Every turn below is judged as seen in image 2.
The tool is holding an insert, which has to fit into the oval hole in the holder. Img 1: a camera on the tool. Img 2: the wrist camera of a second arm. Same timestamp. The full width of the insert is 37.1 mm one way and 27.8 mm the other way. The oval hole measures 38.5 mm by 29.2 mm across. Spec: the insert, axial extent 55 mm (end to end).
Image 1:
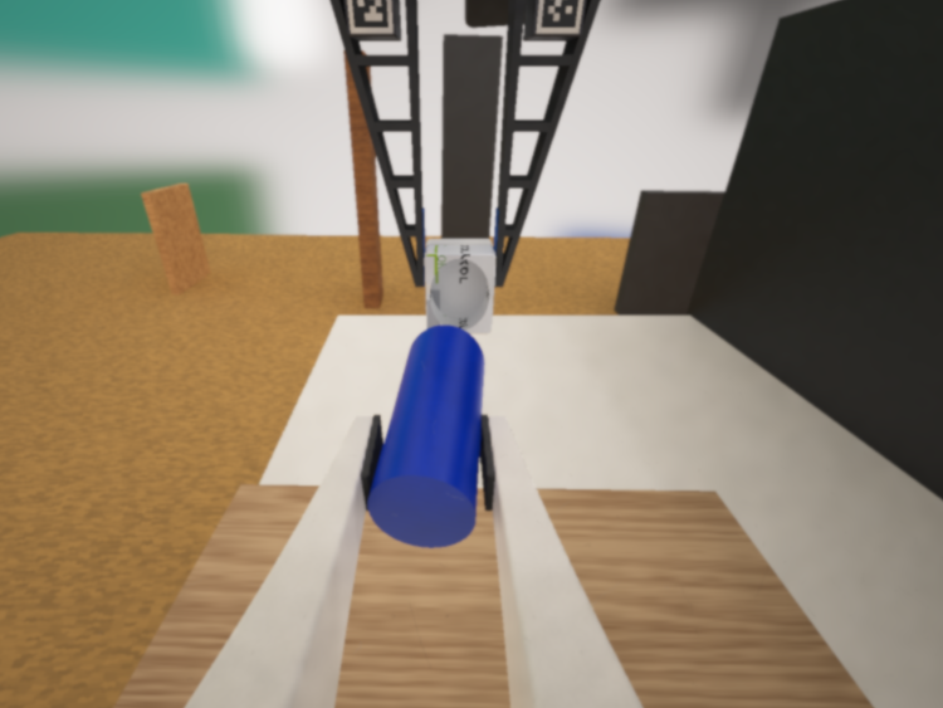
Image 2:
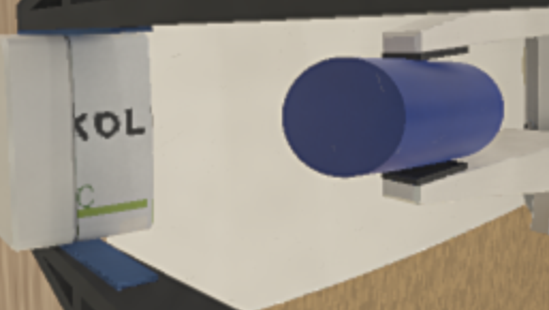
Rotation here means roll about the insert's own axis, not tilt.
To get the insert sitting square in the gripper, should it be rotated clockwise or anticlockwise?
Clockwise
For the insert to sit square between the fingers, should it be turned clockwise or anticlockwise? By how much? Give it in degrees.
Clockwise, 3°
